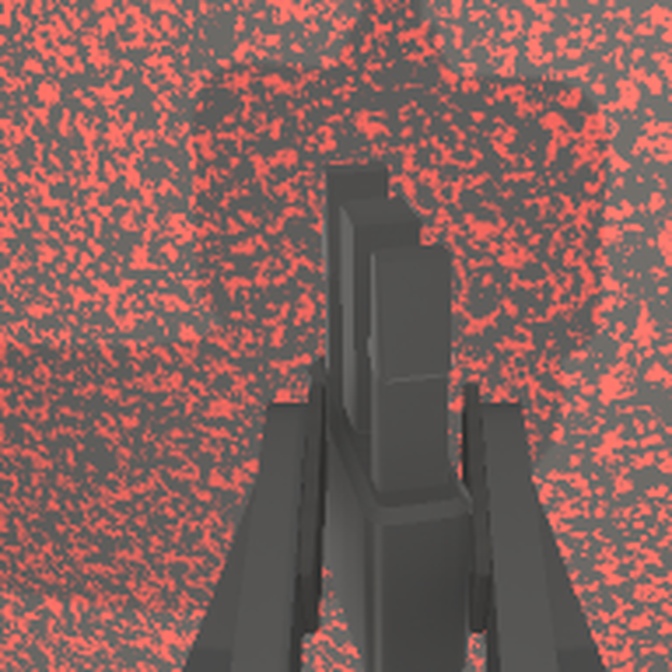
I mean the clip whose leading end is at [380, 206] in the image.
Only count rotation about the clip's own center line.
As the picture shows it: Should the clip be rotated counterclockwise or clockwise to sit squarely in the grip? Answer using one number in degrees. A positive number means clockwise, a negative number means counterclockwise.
13

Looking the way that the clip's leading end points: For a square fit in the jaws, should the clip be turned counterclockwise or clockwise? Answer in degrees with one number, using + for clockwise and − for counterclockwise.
-13
